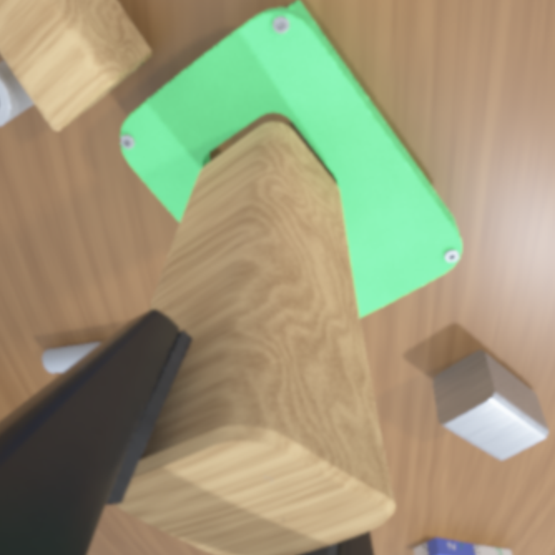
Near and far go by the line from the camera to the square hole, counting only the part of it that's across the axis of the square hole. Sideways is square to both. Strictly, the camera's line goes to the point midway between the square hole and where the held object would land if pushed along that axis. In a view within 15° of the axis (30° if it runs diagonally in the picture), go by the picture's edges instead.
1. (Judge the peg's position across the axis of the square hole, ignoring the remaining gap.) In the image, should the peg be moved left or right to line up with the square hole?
Left
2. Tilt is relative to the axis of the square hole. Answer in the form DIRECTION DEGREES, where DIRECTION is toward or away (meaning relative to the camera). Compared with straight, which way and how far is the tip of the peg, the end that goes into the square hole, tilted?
away 3
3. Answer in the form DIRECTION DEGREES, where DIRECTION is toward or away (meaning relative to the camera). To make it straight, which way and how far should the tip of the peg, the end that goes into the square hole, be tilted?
toward 3
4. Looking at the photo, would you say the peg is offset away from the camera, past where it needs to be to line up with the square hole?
No
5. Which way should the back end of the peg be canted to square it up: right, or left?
It should be canted left.
